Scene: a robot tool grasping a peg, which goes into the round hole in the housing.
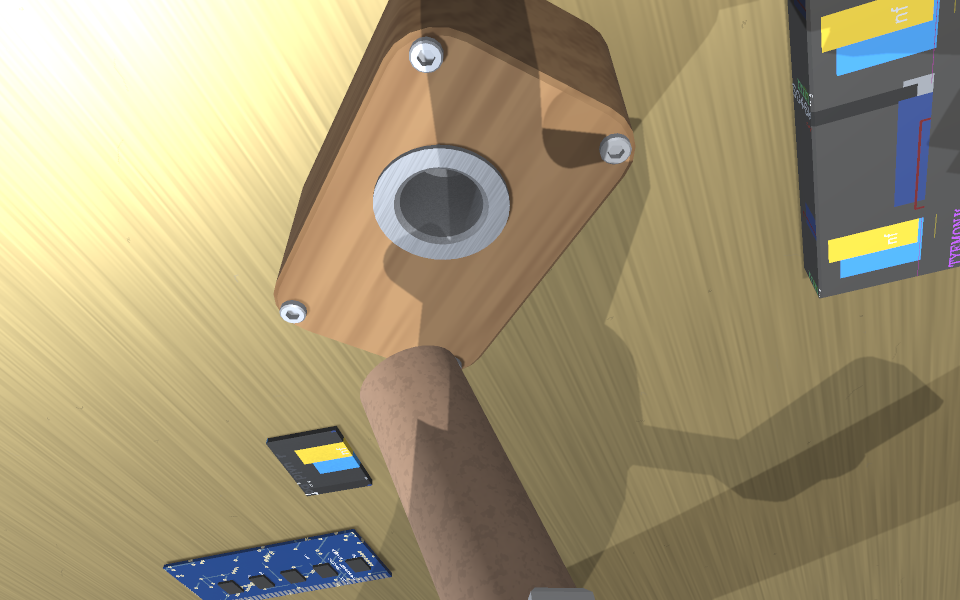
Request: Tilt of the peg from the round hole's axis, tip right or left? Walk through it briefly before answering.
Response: Tip at (409, 381)
30 mm back along its center line: (497, 572)
If it were straight, that would be at (393, 585)
The difference has a component of 103.9 px right
At about 8.73 px/mm, that's 103.9 / 8.73 = 11.9 mm
Its tail end leans asin(11.9 / 30) = 23° that way, so its tip points left
So: Left
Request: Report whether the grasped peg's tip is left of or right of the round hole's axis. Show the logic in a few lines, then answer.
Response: Tip at (409, 381), round hole at (441, 207)
Gap along the axis ≈ 42.3 mm
Pushed straight in, it lands at (423, 204)
Its miss has a component of 17.8 px left
Scale that way ≈ 5.51 px/mm
Offset = 17.8 / 5.51 = 3.2 mm
So: Left
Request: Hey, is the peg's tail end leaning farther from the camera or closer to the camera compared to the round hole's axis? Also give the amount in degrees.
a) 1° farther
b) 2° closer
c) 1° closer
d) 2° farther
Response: d
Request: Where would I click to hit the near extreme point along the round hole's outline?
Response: (444, 172)
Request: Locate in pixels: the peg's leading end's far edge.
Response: (407, 413)
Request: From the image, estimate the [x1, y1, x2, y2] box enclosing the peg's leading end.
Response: [359, 345, 457, 415]
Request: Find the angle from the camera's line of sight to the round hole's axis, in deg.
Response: 36
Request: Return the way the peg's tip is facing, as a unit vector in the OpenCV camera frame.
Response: [-0.40, -0.67, 0.62]
